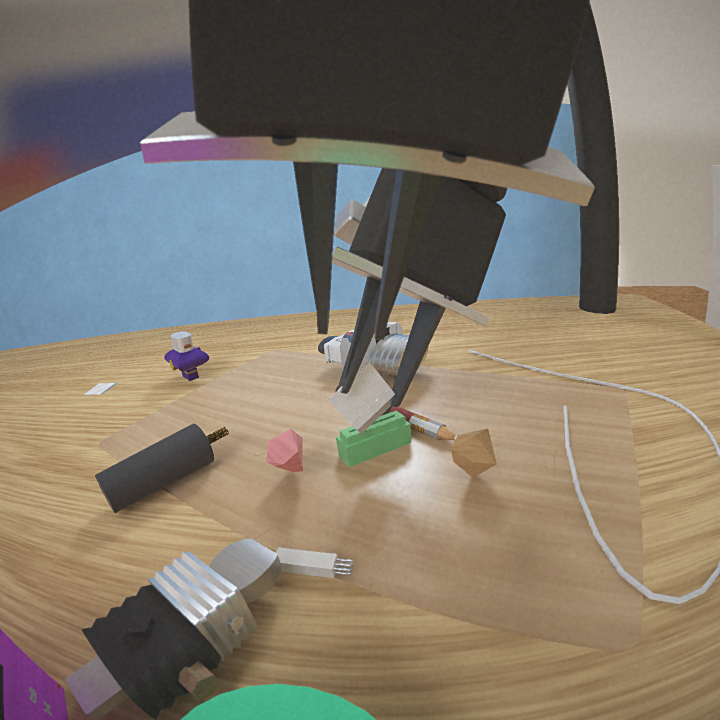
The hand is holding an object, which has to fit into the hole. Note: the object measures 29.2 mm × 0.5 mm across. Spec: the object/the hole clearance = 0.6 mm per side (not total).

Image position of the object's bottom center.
[379, 416]
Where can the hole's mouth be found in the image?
[372, 423]
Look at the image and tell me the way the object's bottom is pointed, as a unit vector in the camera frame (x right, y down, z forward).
[0.53, 0.67, 0.52]
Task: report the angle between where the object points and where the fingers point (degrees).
61 degrees
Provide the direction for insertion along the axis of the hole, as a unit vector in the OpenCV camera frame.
[0.09, 0.93, 0.34]
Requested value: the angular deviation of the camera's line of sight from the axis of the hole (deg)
60 degrees
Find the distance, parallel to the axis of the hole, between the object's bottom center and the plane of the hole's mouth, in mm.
8 mm
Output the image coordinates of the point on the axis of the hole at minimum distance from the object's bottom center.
[371, 411]
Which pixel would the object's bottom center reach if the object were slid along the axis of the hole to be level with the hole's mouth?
[380, 428]
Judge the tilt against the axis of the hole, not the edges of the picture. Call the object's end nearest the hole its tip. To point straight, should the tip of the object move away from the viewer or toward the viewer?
toward
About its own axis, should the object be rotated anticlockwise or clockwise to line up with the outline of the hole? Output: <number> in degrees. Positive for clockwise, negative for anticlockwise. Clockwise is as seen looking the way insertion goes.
-4
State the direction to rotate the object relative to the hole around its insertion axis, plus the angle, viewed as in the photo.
counterclockwise, 4°
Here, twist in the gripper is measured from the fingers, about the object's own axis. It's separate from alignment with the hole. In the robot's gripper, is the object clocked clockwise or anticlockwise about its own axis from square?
Anticlockwise
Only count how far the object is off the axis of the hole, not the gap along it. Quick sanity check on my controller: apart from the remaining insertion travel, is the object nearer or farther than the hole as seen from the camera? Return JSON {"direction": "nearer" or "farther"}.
{"direction": "nearer"}
